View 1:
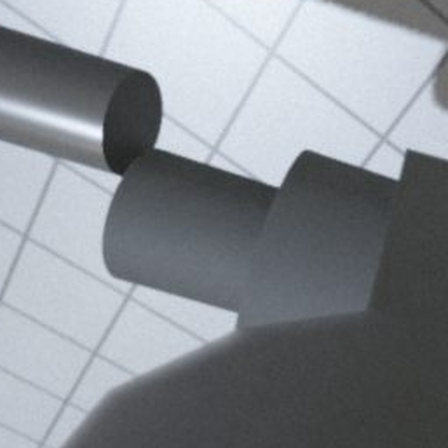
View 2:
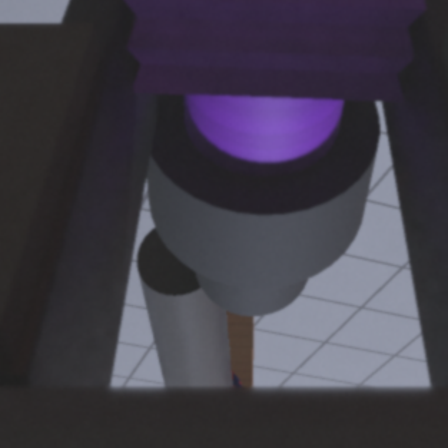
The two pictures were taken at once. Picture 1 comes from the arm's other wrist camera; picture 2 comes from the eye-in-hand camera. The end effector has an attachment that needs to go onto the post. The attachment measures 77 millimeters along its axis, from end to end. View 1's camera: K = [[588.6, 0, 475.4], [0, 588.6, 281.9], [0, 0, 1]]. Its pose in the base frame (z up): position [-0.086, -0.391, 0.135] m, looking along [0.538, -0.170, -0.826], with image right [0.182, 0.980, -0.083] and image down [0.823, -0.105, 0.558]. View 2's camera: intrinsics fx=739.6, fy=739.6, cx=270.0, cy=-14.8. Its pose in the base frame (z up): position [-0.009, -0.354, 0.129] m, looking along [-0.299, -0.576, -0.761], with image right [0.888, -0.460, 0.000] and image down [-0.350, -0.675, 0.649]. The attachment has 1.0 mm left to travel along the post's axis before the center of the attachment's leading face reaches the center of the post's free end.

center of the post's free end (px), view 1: [134, 124]
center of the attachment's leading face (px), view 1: [138, 213]
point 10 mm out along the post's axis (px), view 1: [215, 149]
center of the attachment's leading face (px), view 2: [252, 261]
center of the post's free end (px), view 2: [178, 255]
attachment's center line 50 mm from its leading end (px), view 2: [268, 13]
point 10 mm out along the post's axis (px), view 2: [173, 220]
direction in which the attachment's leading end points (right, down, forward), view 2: [-0.05, 0.79, 0.61]
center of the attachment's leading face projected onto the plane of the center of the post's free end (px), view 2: [252, 264]
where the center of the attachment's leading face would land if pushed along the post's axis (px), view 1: [131, 211]
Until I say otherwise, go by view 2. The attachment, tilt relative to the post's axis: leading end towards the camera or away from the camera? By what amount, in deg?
towards, 2°
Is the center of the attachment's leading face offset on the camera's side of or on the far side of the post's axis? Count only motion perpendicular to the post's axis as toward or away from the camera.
camera's side
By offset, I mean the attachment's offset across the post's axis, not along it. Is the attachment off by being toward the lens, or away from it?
Toward the lens, 3.3 mm.
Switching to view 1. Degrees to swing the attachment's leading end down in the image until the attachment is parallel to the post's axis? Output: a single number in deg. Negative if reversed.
1
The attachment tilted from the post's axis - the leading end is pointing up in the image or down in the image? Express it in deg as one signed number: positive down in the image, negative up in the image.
-1
